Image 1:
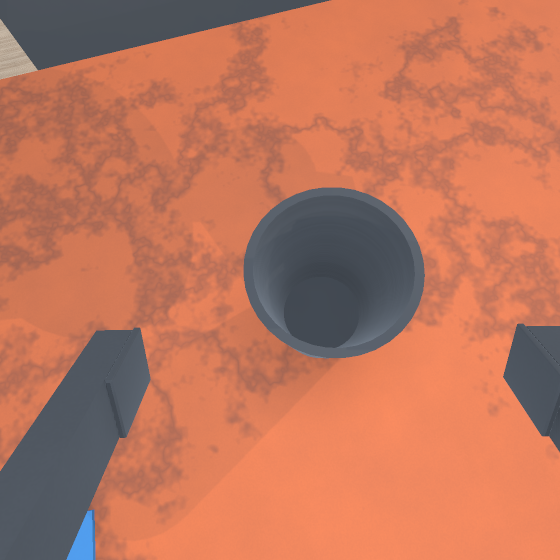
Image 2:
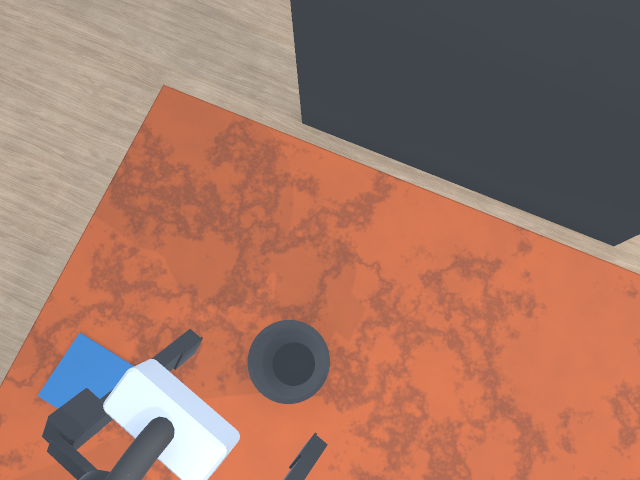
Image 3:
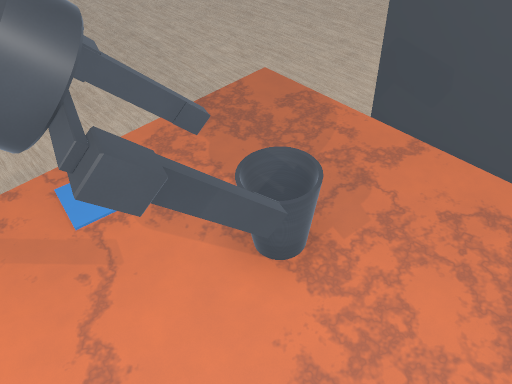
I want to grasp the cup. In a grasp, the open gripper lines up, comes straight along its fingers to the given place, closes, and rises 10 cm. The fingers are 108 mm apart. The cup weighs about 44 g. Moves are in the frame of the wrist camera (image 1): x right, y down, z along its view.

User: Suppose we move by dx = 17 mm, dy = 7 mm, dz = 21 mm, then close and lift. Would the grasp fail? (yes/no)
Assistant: yes

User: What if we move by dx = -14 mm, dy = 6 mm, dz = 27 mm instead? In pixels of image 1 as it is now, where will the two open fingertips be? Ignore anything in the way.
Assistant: (130, 357) and (431, 355)

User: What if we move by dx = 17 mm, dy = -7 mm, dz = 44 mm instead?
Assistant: (221, 318) and (493, 315)
